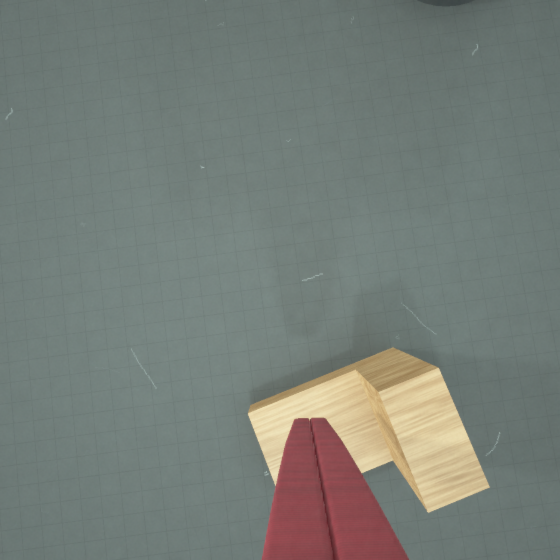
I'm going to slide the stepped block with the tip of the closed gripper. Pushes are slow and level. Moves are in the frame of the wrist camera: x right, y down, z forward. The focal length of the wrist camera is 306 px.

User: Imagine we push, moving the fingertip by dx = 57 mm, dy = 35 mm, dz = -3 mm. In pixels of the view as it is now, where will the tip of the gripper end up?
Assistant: [437, 505]

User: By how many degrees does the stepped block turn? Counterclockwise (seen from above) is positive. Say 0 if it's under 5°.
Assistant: 14

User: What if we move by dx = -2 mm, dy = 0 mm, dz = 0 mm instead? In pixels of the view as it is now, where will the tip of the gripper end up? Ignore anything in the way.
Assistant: [304, 423]

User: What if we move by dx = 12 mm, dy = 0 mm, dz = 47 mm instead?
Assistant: [322, 387]

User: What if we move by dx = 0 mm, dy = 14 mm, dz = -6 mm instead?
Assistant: [311, 461]

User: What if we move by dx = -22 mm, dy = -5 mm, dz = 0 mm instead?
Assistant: [262, 412]

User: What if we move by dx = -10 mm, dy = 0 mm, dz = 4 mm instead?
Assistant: [286, 420]

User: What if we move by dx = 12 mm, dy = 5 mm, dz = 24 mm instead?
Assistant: [327, 412]

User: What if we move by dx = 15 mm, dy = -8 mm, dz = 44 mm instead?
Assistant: [327, 376]

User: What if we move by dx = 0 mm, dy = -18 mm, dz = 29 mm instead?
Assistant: [304, 367]
